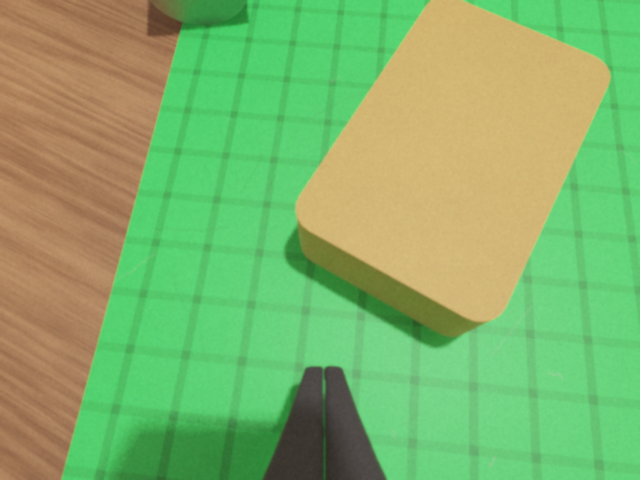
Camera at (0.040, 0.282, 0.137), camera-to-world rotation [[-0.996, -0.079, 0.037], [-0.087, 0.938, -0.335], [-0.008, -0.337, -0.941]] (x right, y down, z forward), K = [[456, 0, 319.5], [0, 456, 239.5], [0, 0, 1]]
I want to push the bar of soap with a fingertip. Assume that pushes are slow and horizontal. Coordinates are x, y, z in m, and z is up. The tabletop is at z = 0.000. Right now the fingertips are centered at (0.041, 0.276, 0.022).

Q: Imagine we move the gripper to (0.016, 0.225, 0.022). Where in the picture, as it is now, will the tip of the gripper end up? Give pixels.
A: (426, 195)

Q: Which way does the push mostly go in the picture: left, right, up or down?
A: up

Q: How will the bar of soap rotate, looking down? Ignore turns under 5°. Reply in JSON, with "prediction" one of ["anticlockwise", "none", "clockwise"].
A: {"prediction": "none"}
